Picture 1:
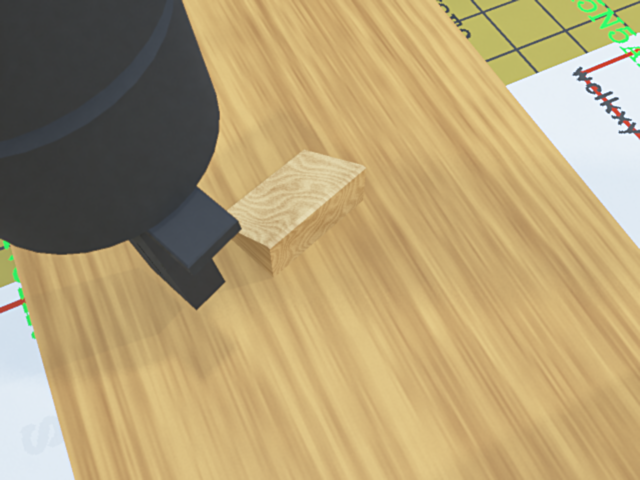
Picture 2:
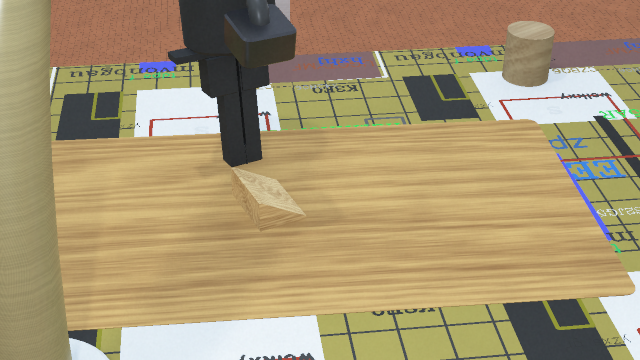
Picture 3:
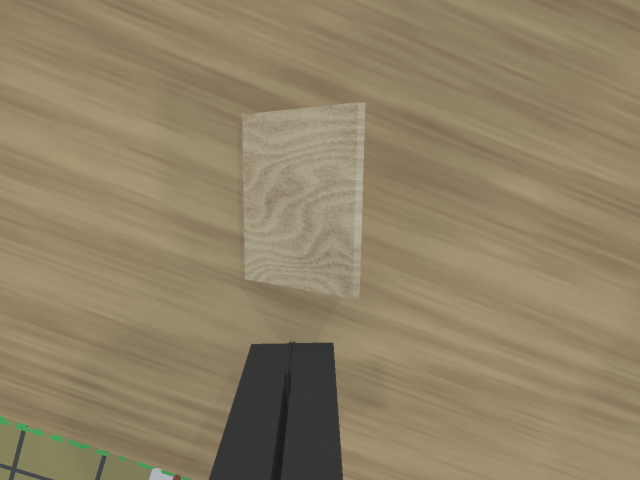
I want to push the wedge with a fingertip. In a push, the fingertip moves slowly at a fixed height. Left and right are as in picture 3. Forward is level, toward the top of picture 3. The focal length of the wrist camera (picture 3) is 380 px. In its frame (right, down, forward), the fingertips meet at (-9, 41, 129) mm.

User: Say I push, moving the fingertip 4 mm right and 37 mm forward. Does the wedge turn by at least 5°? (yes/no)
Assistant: no
